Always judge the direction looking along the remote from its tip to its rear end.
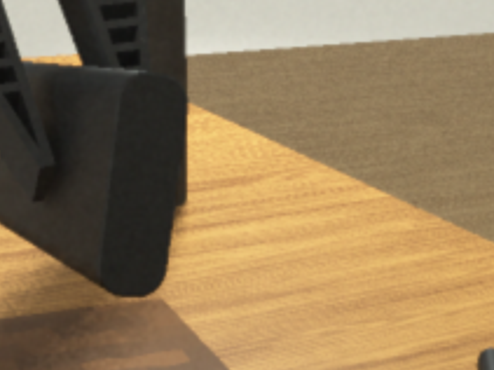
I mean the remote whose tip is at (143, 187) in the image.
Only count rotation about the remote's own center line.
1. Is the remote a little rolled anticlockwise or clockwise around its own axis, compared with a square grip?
Clockwise
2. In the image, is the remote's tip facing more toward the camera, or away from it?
Toward
